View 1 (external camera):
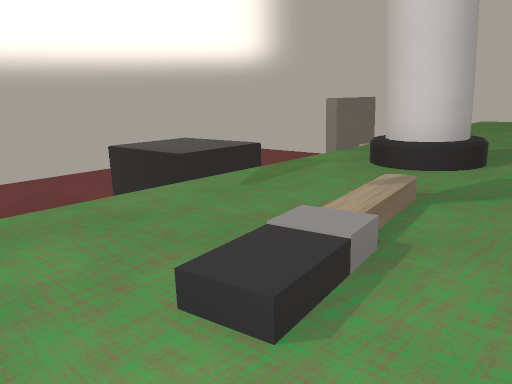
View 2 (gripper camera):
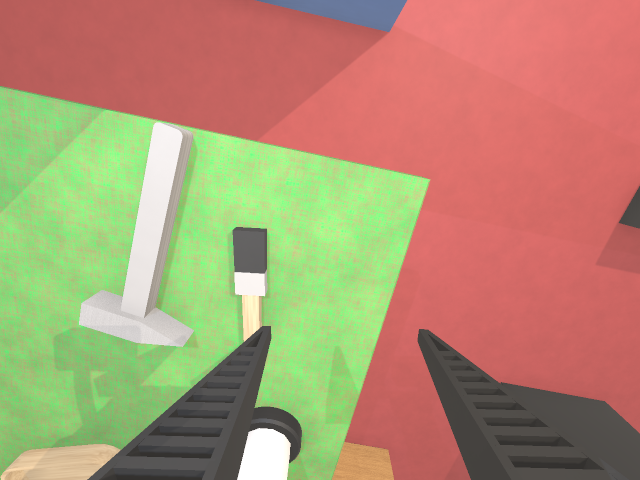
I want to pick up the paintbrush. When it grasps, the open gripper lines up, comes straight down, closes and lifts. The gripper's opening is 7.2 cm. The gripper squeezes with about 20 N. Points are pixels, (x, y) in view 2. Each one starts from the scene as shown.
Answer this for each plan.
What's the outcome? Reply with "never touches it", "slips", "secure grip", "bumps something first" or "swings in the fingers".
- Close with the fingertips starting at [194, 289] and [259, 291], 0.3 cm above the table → bumps something first
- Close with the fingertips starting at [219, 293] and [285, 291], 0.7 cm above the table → secure grip
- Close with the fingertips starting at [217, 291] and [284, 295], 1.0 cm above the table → secure grip
